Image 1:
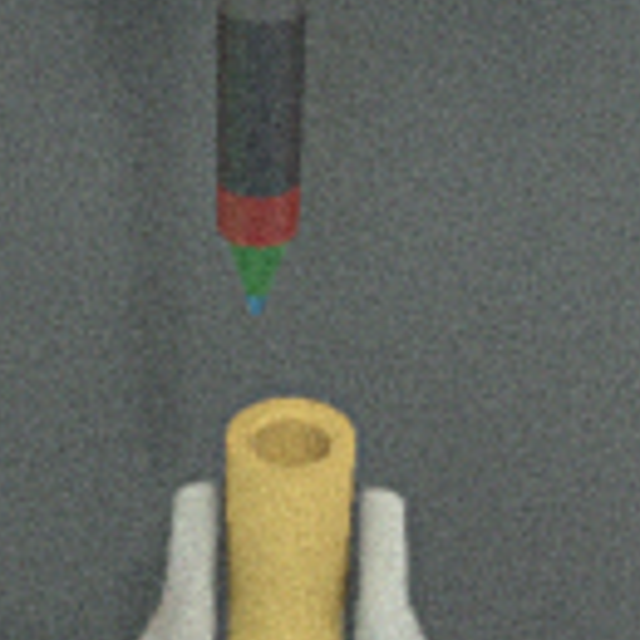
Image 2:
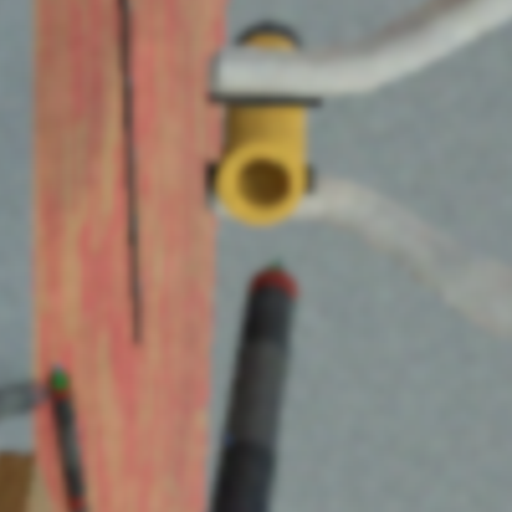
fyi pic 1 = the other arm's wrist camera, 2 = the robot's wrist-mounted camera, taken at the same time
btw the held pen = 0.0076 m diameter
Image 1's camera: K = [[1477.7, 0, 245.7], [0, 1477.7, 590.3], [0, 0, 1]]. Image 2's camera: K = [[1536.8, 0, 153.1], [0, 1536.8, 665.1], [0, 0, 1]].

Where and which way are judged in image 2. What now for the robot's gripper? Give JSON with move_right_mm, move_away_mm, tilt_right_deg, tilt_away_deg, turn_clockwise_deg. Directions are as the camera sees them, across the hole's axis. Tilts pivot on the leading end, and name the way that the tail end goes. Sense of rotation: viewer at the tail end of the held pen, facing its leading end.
{"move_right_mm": -3.0, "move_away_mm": -3.8, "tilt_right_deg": 3, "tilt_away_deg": 1, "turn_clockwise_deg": 0}
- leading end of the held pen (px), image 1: (256, 313)
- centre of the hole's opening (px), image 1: (290, 437)
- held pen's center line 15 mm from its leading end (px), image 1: (259, 168)
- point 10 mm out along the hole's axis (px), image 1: (293, 360)
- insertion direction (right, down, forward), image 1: [0.00, 0.71, 0.70]
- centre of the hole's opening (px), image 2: (260, 185)
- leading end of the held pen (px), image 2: (277, 262)
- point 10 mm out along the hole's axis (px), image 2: (259, 214)
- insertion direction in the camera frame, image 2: [0.07, -0.68, 0.73]
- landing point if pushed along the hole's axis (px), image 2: (278, 208)
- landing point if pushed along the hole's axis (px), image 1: (255, 454)
